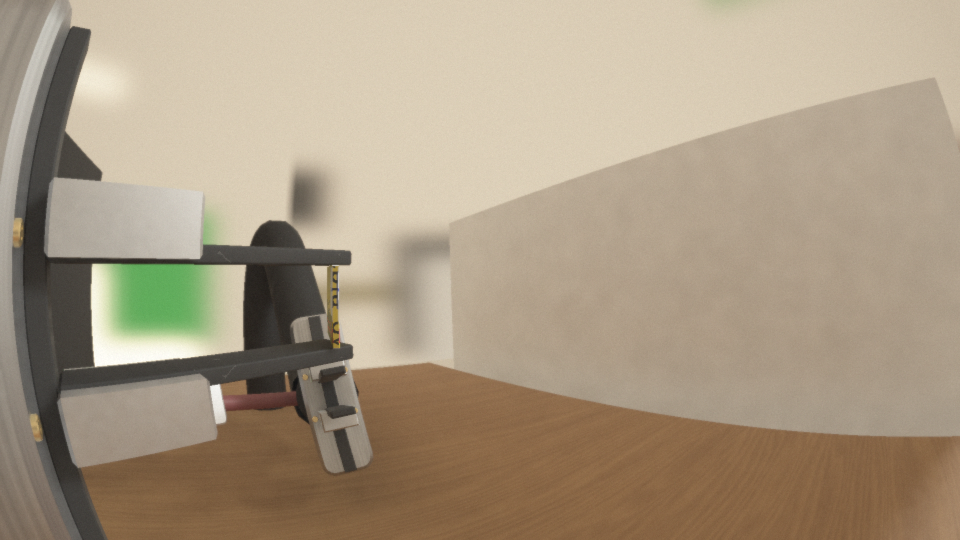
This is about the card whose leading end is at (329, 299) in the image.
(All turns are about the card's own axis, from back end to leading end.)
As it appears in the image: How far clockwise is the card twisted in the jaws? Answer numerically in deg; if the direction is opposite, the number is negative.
1
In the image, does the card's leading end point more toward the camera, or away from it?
Away
